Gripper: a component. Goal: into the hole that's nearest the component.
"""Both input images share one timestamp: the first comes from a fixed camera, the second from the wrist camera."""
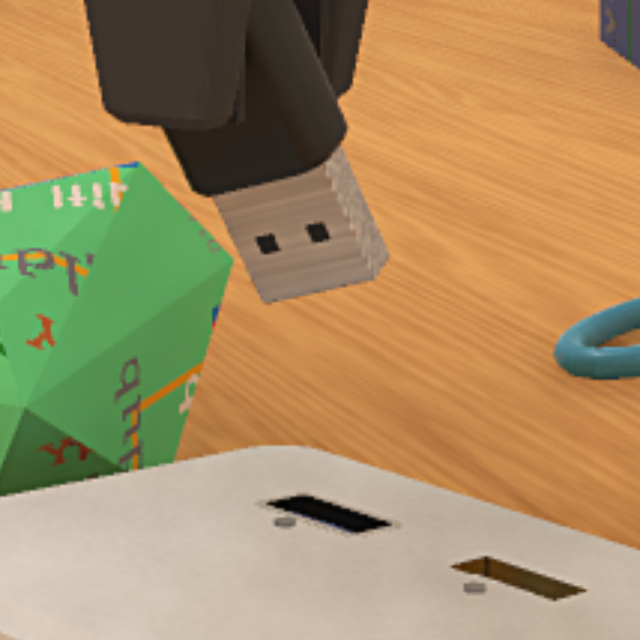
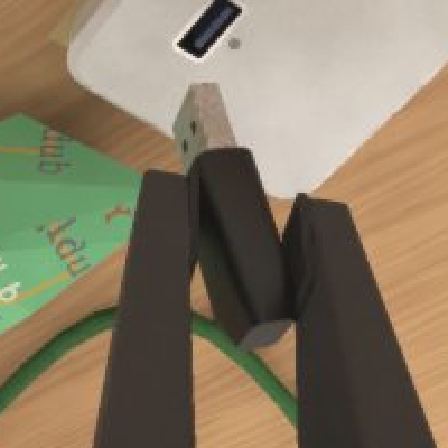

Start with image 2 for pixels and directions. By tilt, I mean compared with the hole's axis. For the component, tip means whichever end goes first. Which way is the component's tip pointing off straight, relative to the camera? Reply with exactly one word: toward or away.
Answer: toward
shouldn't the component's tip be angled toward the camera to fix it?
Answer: no
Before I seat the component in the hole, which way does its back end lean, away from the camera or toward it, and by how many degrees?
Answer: Away from the camera, by 22.3 degrees.
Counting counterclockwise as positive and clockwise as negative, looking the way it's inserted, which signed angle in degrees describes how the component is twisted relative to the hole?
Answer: 23.8°
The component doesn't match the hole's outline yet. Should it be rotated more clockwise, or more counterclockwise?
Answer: It should be rotated more clockwise.
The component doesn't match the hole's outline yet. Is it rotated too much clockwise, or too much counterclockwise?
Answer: It's rotated too much counterclockwise.
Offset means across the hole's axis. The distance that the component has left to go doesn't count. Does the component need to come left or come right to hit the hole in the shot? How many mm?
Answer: Right, 2 mm
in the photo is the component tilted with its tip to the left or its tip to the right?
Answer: left
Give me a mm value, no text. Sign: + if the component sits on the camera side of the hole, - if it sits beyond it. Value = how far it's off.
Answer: -1
